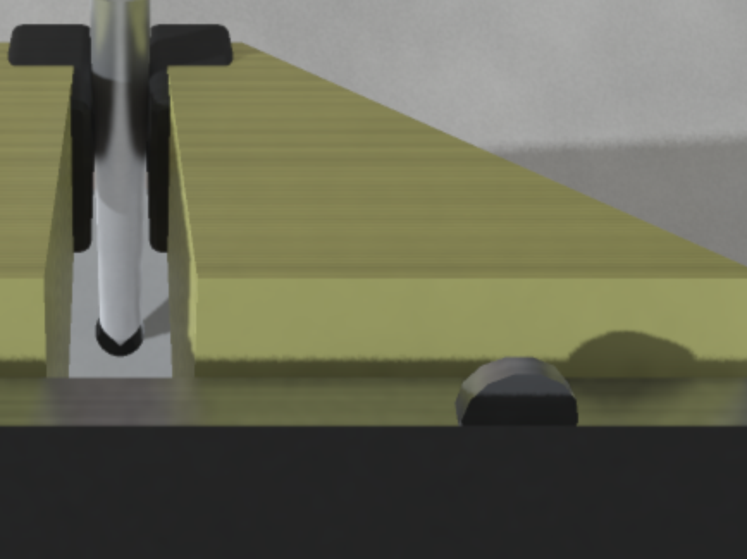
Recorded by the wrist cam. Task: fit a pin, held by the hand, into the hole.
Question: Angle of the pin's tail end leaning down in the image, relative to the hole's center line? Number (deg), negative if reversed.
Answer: -17
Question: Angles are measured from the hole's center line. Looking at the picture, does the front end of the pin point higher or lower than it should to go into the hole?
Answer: lower
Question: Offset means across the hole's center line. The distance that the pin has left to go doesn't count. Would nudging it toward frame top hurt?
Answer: No
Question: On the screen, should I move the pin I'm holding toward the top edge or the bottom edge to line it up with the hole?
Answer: top
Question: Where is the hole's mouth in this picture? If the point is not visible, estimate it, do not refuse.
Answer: (120, 331)
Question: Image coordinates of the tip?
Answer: (120, 342)
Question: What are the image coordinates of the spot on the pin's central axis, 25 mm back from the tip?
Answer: (120, 238)
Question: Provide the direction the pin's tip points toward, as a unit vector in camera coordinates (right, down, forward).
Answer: [0.00, 0.56, 0.83]
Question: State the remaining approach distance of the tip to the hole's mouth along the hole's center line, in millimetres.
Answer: Unclear from nearly end-on: probably 0 to 9 mm. A look from the side would settle it.
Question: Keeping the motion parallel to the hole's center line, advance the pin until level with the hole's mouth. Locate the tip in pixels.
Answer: (120, 342)
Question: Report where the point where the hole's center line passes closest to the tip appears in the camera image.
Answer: (120, 331)
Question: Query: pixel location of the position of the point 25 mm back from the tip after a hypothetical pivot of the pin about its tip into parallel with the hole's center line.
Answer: (129, 315)
